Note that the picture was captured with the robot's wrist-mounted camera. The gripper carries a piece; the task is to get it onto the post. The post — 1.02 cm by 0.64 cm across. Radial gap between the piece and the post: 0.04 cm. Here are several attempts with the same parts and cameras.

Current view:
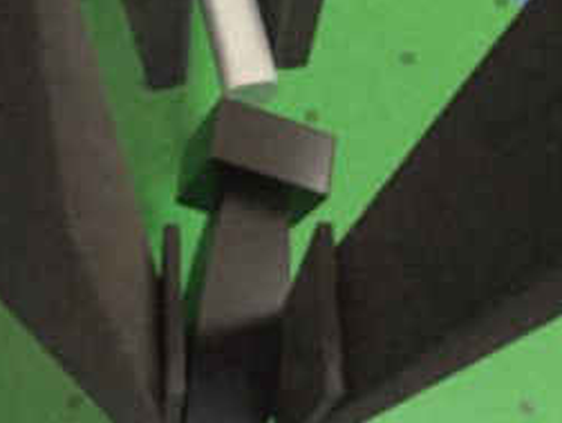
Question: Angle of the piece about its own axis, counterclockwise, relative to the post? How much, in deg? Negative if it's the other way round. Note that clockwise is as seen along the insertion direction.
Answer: -18

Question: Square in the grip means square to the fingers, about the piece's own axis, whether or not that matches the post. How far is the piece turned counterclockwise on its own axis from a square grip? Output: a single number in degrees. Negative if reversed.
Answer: -18

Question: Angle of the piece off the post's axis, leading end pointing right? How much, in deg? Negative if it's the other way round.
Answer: 20

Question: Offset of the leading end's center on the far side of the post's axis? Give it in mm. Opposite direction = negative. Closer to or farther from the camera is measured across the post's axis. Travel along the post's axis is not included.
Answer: -3.1

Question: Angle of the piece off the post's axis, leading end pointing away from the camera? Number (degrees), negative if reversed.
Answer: 0

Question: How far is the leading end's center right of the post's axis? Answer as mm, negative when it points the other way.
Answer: -0.9
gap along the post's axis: 11.8 mm

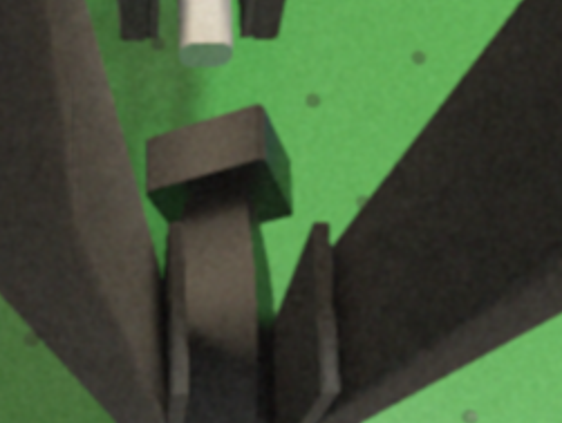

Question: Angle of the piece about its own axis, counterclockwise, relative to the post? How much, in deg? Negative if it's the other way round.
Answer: 26

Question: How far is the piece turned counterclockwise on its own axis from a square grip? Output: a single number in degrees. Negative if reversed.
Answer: 26

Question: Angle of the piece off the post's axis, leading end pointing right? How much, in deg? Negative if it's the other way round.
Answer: 1

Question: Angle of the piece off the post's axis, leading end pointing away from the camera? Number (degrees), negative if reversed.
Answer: 2

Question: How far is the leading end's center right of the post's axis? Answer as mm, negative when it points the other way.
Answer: 1.8
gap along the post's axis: 20.9 mm

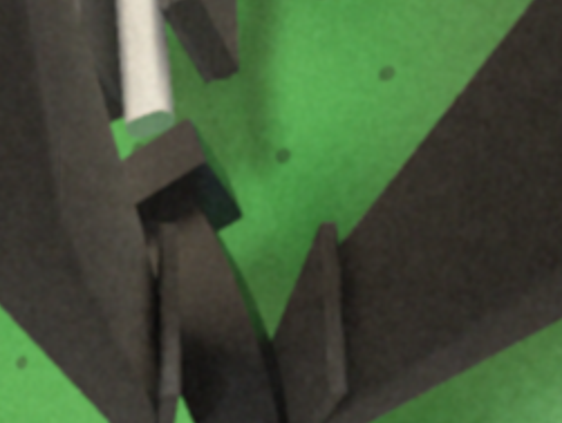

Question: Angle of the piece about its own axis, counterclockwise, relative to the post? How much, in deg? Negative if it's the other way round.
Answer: 1

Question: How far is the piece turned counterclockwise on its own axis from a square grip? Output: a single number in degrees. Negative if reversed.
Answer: 30

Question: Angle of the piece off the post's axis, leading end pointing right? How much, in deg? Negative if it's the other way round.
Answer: -11

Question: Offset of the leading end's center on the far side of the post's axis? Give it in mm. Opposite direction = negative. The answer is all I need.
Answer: -5.4

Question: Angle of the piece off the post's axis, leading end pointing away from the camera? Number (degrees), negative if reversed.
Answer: 10

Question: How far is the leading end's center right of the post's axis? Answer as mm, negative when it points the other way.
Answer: 0.9
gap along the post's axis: 16.0 mm
